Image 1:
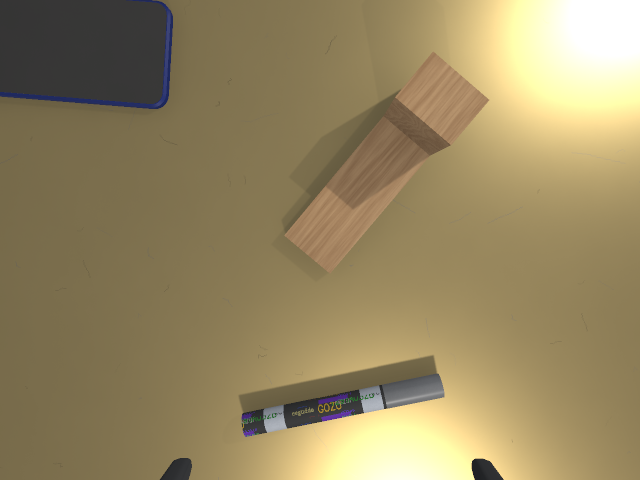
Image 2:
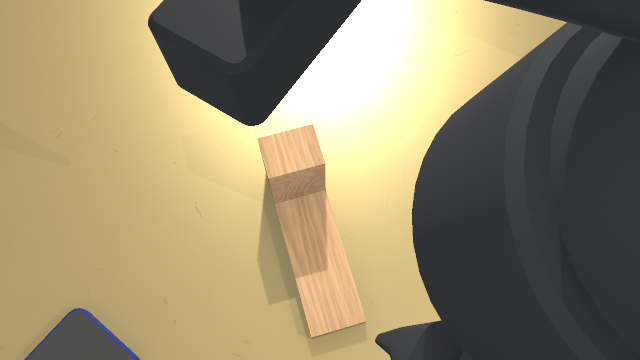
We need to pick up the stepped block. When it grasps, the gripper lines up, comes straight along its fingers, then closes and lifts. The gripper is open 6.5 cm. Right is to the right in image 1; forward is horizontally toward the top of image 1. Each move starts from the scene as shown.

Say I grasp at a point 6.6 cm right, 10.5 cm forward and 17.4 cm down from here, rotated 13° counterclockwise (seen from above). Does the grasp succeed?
No.

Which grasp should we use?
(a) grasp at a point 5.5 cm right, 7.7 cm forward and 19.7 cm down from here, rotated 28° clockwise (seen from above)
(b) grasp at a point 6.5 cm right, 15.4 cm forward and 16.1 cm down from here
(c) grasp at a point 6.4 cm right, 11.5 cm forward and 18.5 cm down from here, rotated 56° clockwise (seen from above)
(c)
